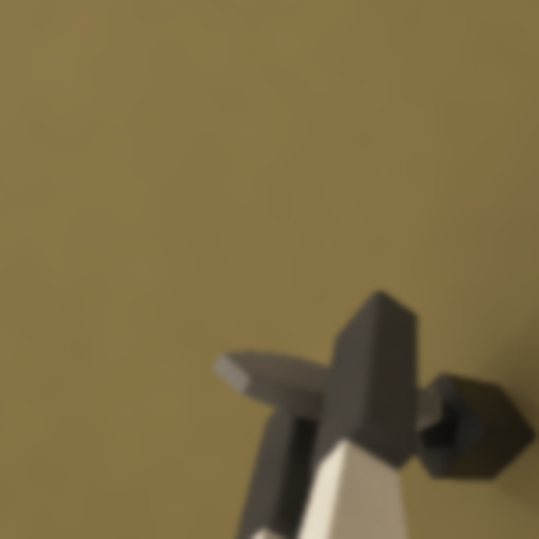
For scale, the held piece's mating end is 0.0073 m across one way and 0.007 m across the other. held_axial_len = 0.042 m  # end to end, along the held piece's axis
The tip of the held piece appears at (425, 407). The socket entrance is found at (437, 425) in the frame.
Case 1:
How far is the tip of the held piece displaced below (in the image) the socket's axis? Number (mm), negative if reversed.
-2.5
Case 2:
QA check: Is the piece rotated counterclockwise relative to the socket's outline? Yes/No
Yes
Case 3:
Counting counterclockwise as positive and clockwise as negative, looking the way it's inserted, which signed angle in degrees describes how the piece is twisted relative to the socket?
19°
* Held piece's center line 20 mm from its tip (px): (343, 394)
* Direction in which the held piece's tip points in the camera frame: [0.55, 0.29, 0.78]
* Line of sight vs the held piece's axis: 35 degrees
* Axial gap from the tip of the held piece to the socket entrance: 1.1 mm
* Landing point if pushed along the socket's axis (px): (429, 408)
